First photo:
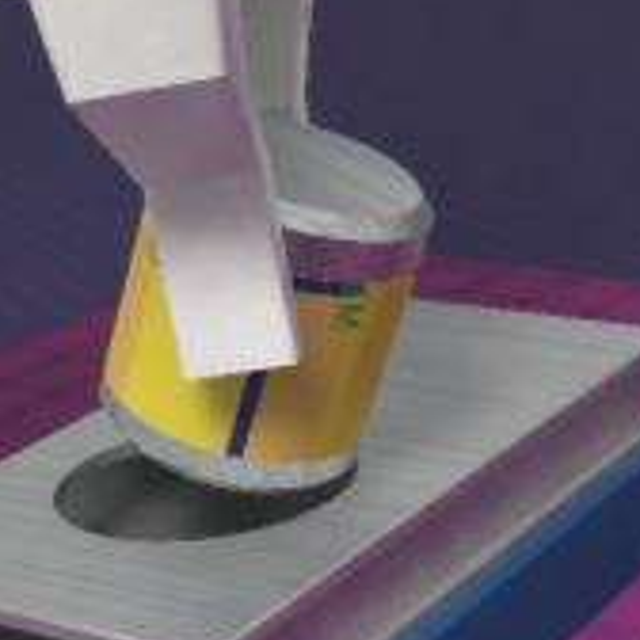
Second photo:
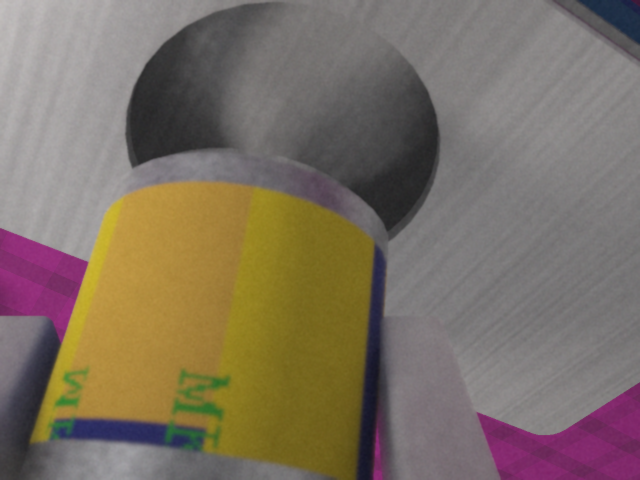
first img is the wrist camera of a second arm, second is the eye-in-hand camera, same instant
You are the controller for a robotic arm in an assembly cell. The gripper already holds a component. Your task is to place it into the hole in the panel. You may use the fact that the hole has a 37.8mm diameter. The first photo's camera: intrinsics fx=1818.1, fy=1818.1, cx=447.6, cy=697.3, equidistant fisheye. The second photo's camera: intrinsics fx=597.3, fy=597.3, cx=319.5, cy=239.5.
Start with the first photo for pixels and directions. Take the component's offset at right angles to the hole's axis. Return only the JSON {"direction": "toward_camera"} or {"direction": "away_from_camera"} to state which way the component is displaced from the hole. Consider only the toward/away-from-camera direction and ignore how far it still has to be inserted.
{"direction": "toward_camera"}

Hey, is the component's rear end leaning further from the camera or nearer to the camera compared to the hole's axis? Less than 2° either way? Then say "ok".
Nearer

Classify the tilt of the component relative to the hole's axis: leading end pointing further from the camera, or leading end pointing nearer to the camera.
Further

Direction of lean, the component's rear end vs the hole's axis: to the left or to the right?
Right

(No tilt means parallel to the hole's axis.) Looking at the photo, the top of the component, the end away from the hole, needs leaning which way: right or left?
left
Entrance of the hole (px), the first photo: (205, 477)
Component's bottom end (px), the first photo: (225, 430)
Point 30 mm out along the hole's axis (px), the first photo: (176, 241)
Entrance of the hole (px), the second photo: (283, 159)
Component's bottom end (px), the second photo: (253, 220)
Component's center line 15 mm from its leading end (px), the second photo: (230, 343)
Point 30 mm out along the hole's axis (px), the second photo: (259, 357)
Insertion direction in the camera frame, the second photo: [0.02, -0.65, 0.76]
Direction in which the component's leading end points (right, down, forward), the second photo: [0.11, -0.88, 0.47]
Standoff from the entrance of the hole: 7.2 mm
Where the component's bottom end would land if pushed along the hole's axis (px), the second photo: (259, 184)
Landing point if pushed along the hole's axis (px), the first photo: (232, 485)

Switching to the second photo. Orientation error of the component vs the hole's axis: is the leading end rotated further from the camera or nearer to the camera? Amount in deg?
21.8° nearer

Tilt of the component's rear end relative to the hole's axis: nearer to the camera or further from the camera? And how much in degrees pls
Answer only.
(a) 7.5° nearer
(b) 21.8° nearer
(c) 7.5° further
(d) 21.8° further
d
